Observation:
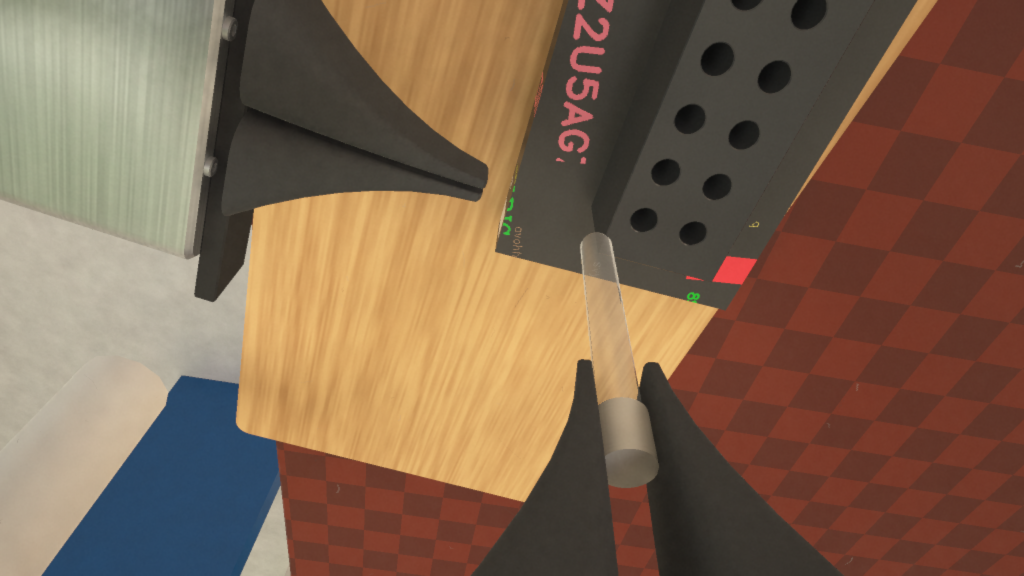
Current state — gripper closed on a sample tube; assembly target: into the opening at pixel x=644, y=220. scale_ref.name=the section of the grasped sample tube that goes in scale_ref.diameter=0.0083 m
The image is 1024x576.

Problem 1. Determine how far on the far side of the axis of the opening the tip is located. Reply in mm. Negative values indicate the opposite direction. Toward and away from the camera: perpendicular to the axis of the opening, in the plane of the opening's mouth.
-17.3

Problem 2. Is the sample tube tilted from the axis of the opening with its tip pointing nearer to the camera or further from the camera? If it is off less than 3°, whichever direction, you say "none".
none

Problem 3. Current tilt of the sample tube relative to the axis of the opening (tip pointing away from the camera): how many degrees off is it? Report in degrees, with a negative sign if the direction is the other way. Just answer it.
0.0

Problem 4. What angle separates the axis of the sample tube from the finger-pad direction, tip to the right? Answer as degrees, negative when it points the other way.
0.0
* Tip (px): x=595, y=244
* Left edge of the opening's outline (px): x=630, y=223
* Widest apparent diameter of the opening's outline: 28 px
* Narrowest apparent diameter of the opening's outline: 23 px
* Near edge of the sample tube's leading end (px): x=592, y=232
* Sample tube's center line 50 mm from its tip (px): x=614, y=378
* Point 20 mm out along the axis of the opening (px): x=653, y=252
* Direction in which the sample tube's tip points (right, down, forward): [0.04, -0.58, 0.82]
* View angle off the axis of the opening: 29.7°

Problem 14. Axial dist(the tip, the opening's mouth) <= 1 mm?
No
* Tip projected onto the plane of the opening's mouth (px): x=587, y=185
